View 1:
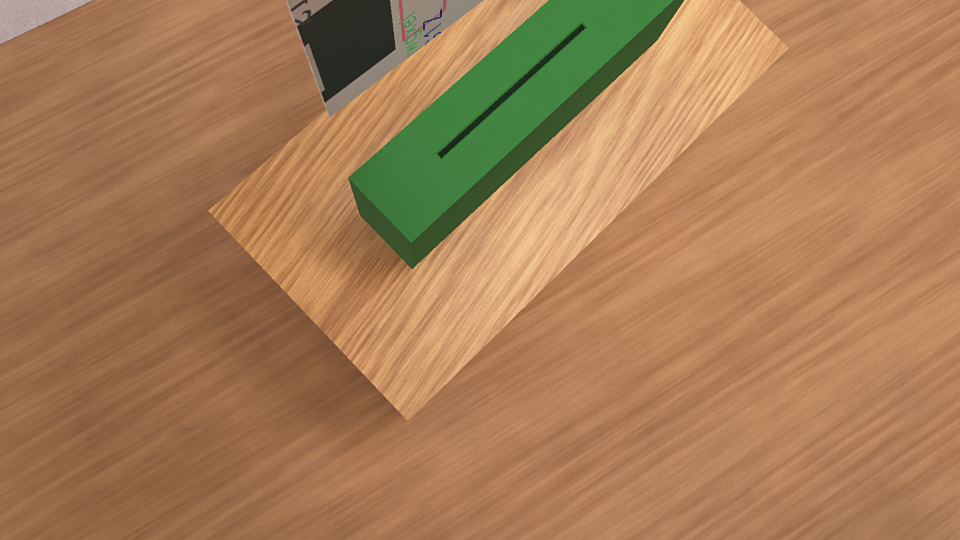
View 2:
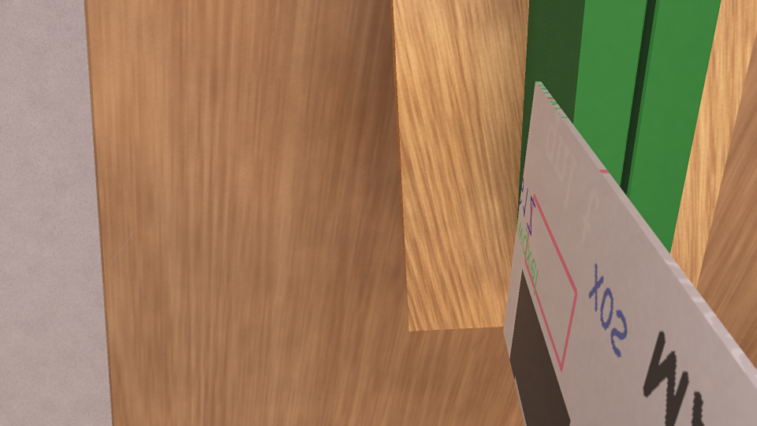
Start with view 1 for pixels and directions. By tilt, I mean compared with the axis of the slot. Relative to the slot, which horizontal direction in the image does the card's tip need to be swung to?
Left
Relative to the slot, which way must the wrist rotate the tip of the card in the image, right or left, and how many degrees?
Left, 2 degrees
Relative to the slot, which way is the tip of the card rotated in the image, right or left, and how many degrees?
Right, 2 degrees
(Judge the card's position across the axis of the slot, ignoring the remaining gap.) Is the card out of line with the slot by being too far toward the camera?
No
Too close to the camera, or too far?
Too far.
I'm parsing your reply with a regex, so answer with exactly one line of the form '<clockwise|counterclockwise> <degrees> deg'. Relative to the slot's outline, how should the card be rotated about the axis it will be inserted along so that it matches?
counterclockwise 4 deg
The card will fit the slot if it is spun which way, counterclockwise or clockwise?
counterclockwise
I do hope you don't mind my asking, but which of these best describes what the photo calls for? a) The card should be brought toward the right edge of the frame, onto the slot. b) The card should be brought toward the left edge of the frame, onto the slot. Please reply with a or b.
a
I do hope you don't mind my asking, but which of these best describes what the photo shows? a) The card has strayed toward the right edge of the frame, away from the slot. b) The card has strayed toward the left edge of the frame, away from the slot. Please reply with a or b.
b
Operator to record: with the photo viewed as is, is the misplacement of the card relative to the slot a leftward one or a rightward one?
Leftward
